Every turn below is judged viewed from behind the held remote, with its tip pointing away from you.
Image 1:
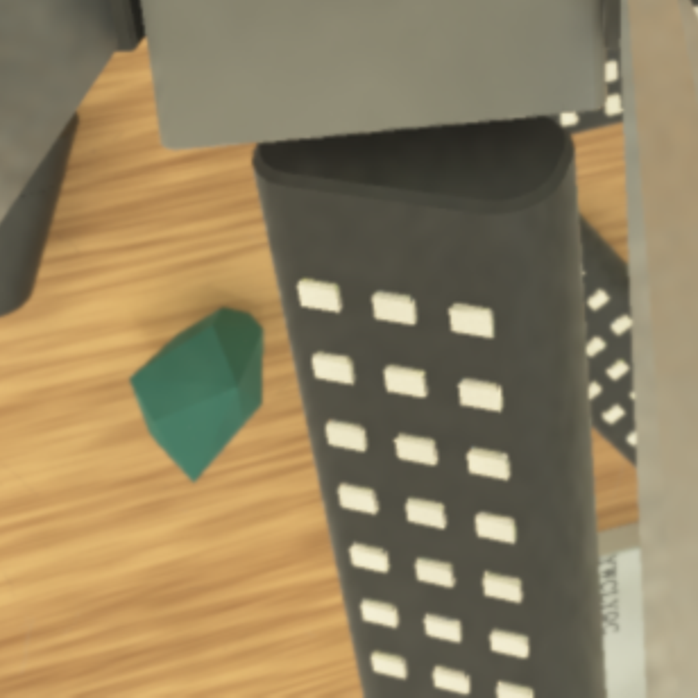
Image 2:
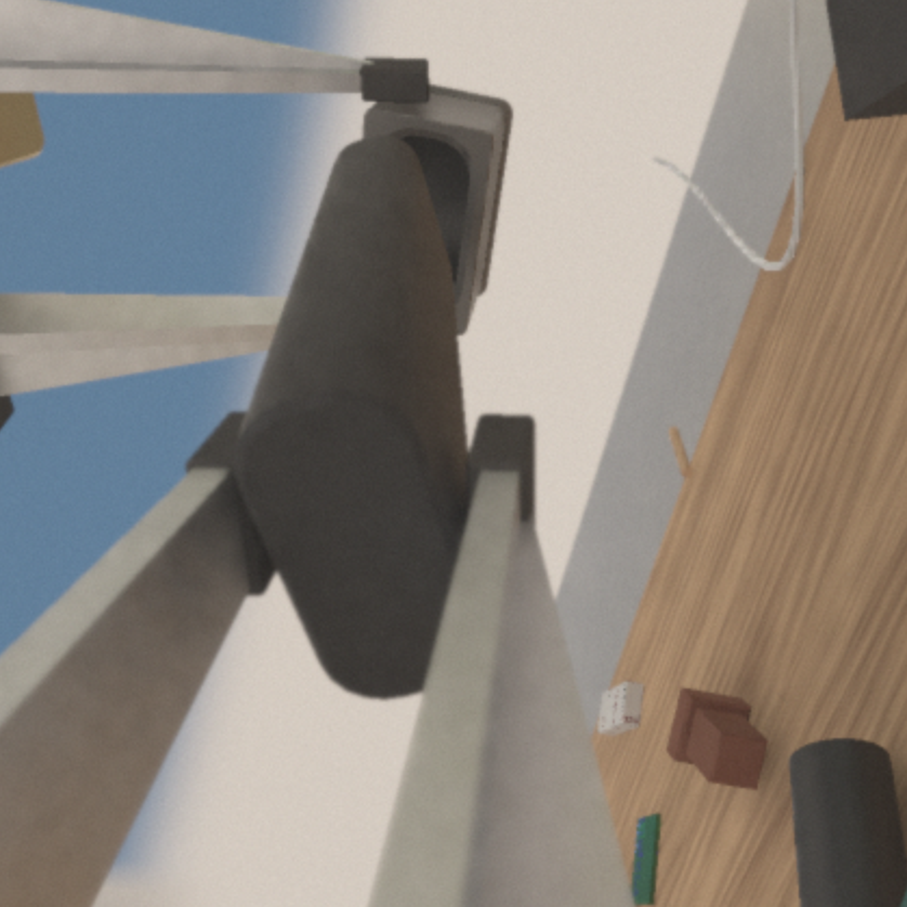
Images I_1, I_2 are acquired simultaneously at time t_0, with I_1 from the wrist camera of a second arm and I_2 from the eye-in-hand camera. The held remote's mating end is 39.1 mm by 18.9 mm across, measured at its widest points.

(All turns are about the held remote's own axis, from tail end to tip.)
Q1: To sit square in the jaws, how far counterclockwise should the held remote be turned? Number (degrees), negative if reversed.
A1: -13
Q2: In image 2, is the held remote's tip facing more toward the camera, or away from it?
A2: Away
